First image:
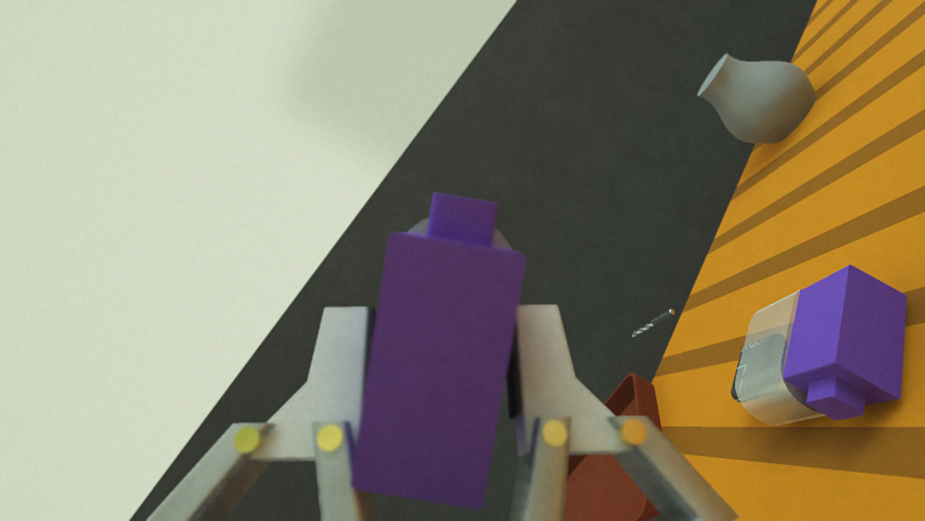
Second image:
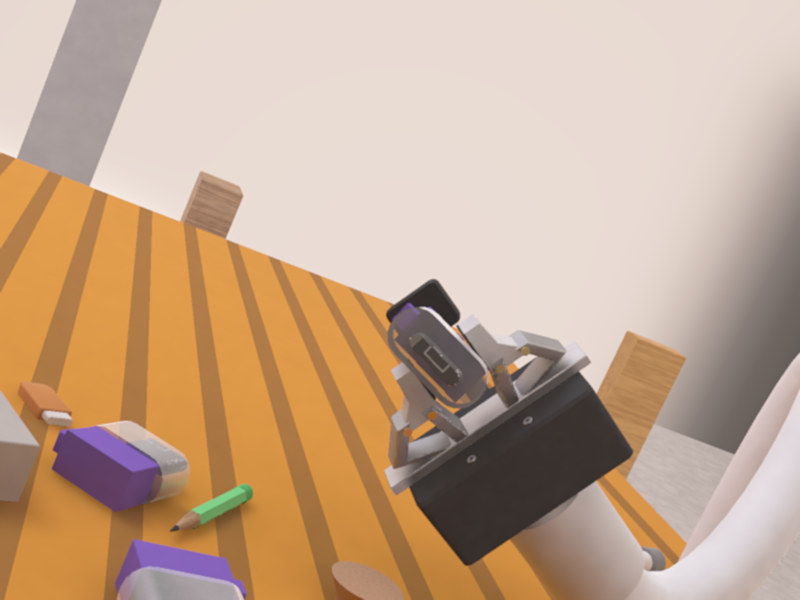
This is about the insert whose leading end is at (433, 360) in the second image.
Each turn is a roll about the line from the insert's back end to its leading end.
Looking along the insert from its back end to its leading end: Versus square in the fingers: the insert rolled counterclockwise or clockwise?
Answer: Clockwise
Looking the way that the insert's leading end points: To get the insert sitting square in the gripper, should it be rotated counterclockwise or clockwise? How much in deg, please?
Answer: Counterclockwise, 10°
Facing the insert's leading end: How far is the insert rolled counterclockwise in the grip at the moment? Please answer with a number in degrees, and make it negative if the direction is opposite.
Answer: 10
